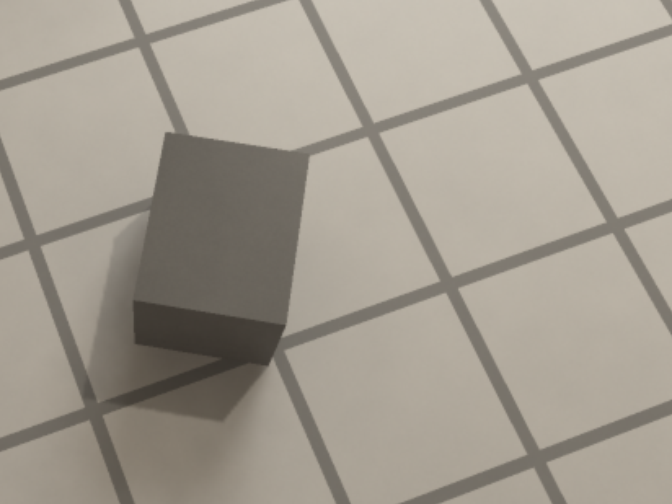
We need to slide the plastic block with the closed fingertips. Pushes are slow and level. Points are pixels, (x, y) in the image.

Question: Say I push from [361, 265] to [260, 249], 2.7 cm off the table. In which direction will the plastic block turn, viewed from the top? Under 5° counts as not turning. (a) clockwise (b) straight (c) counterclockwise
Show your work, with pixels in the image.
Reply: In the image, it goes mostly left.
The center of mass is at [218, 252]. Projected to the push's height, it's at [220, 240].
The push's line passes through the center of mass.
Pushing left, through the center of mass, slides it with almost no turn.
Answer: b
